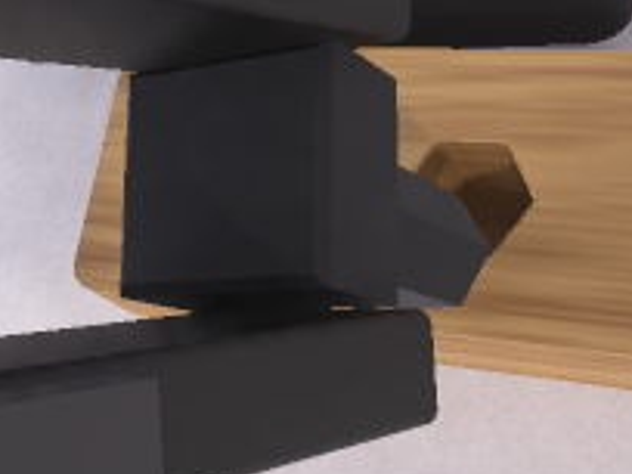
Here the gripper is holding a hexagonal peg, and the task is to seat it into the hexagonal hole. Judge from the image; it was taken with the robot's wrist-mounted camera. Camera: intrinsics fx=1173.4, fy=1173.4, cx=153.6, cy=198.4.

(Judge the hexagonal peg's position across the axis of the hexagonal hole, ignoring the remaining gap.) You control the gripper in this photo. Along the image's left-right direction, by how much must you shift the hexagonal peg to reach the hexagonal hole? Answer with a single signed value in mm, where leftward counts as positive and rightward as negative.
-2.6 mm
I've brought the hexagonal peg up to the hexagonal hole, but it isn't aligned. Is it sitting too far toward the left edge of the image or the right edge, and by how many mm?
The left edge, 2.6 mm
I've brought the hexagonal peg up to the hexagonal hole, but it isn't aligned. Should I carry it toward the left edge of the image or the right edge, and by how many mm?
The right edge, 2.6 mm
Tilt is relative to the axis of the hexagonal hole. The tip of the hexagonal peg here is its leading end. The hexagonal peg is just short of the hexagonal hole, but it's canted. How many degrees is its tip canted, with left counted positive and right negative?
-9°
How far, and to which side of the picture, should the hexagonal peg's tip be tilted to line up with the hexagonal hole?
9° to the left
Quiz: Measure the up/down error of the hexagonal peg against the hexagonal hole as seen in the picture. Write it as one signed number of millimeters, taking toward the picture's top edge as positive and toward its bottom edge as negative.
-9.8 mm
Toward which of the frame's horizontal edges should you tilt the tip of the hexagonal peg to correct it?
Toward the bottom edge
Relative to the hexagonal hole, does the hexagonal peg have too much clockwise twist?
No.
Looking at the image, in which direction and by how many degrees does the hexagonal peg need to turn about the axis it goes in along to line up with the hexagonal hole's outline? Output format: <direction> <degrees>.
clockwise 7
